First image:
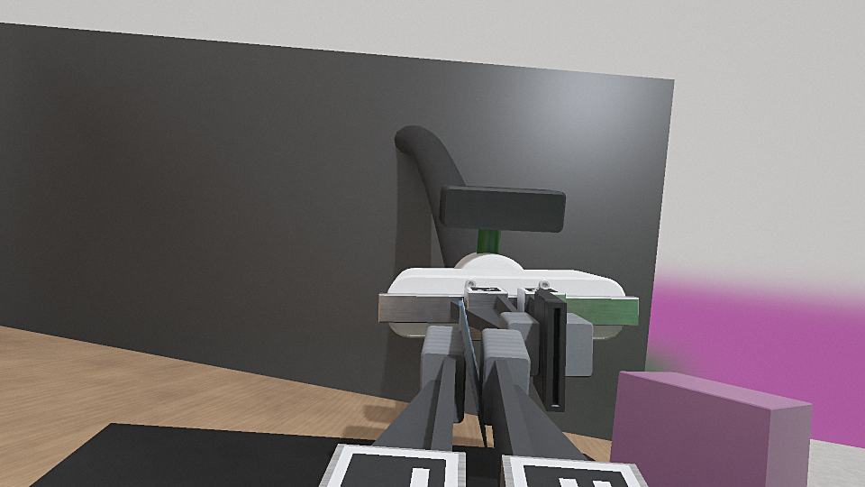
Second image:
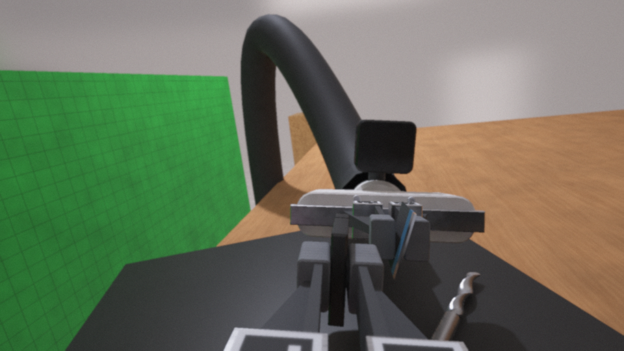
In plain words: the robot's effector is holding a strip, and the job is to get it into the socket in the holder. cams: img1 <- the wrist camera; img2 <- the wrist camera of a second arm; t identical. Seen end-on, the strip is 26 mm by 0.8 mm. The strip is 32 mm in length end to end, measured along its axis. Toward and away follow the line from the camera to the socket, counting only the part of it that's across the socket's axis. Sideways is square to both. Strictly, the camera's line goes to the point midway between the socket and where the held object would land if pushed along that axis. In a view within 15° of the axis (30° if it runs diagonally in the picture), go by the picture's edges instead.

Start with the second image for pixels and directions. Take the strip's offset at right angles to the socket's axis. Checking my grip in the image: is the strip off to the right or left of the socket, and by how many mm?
Right, 23.8 mm

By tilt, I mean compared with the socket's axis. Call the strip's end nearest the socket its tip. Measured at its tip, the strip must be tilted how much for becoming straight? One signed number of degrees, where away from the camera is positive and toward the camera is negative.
+4°

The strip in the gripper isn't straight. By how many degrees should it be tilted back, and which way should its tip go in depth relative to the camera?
4°, tip away from the camera
